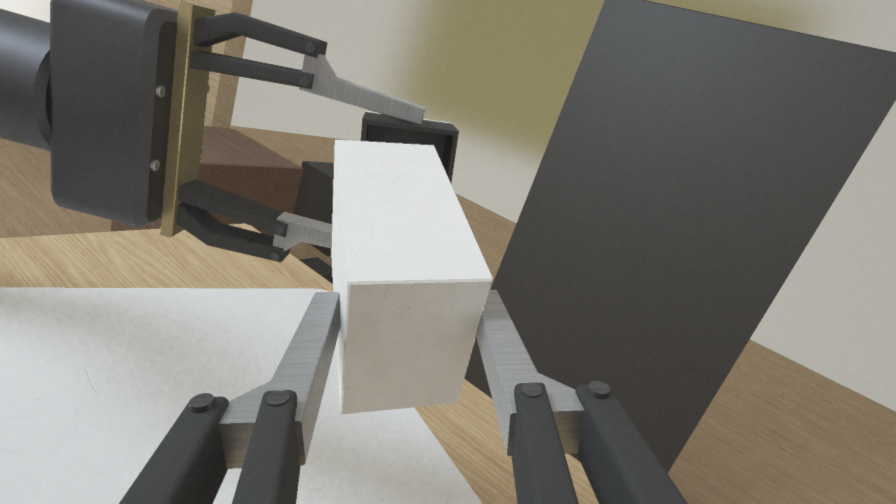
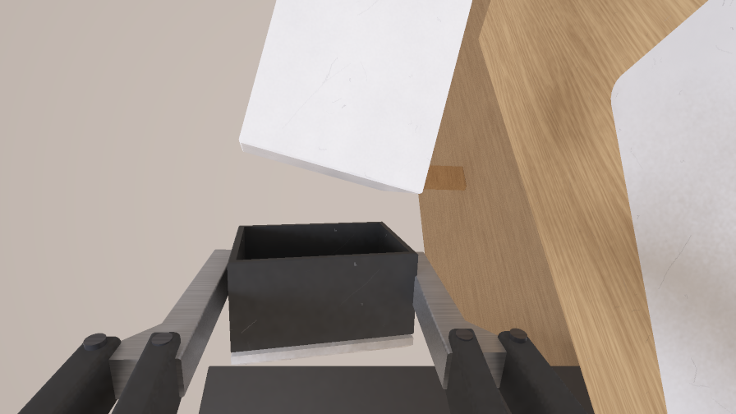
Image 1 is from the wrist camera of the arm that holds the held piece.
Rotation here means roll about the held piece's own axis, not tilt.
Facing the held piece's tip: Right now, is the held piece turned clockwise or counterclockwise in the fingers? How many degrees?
counterclockwise, 6.8 degrees
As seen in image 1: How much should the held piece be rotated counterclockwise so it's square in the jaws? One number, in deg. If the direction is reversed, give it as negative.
+6.8
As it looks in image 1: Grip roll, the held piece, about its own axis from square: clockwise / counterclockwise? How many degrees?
clockwise, 6.8 degrees
